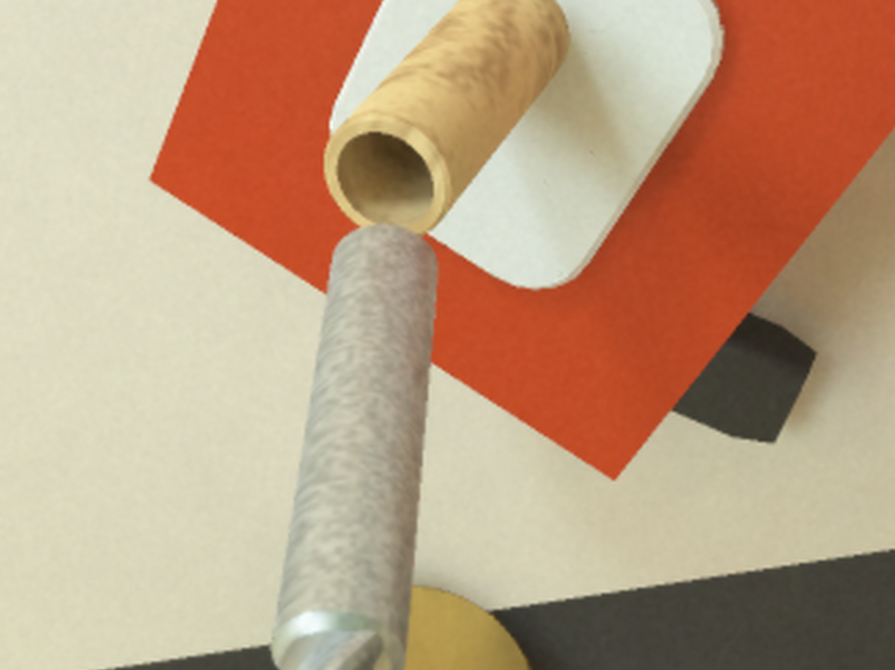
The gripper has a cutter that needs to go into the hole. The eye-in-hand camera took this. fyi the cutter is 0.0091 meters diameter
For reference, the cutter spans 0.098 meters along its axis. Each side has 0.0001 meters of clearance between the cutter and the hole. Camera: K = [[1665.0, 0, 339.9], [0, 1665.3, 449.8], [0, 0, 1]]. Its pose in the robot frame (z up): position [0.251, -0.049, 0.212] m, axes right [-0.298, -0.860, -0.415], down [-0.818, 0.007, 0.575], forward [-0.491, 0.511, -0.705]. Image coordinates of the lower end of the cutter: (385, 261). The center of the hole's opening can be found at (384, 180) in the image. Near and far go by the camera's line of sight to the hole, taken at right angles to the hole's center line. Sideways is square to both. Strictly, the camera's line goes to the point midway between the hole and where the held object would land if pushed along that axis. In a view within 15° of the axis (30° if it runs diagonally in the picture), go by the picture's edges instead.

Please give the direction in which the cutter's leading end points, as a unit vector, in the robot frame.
[0.19, 0.28, -0.94]
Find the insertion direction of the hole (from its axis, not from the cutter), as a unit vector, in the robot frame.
[0.00, 0.00, -1.00]
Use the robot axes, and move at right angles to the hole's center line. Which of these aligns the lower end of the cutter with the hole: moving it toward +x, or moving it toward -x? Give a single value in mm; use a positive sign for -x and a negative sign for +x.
-3.8
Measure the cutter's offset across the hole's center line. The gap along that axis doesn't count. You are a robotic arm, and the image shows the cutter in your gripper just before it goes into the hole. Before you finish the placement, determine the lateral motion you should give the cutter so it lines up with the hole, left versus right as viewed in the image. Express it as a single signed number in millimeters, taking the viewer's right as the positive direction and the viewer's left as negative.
-4.5 mm
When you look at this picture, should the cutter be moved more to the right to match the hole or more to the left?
left
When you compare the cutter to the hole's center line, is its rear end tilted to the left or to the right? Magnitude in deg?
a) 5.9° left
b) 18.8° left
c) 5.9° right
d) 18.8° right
d
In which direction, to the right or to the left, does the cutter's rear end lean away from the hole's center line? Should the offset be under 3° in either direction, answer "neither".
right
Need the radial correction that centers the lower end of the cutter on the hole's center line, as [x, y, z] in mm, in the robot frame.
[3.8, 2.6, 0.0]
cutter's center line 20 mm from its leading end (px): (366, 419)
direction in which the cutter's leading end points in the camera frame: [0.09, -0.69, 0.71]
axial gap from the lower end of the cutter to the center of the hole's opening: 8.2 mm
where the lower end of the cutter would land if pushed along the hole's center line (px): (421, 215)
